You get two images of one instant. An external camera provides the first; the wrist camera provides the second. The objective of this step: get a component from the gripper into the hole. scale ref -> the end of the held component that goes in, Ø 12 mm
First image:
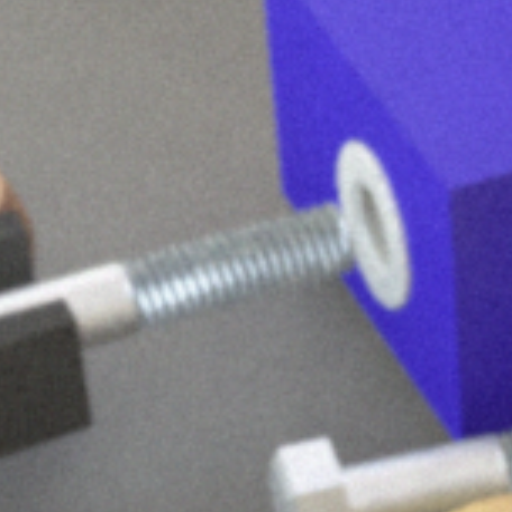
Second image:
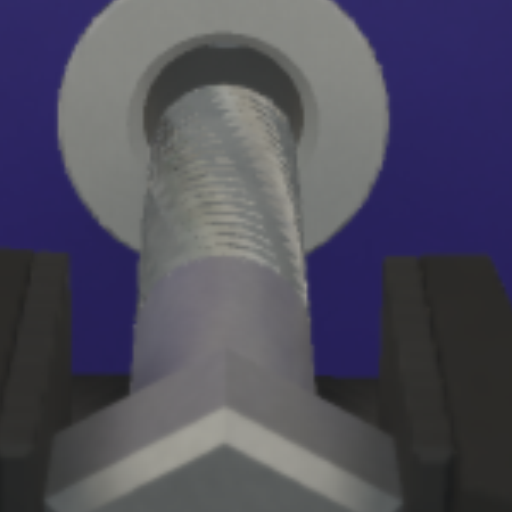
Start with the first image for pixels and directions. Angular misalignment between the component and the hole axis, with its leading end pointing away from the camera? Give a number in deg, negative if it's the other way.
0

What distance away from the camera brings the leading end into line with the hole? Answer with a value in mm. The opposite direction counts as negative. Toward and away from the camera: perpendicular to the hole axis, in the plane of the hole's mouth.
-0.3
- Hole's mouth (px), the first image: x=369, y=226
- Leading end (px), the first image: x=342, y=237
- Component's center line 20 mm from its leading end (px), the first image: x=221, y=271
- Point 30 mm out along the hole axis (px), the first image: x=188, y=277
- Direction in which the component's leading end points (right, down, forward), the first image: [0.88, -0.25, 0.40]
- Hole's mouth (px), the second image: x=223, y=124
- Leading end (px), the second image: x=222, y=150
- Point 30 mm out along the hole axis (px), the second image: x=220, y=268
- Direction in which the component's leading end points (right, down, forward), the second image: [-0.02, -0.28, 0.96]
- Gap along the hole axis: 4.7 mm
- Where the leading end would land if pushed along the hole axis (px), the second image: x=223, y=130
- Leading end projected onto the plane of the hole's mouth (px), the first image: x=369, y=229
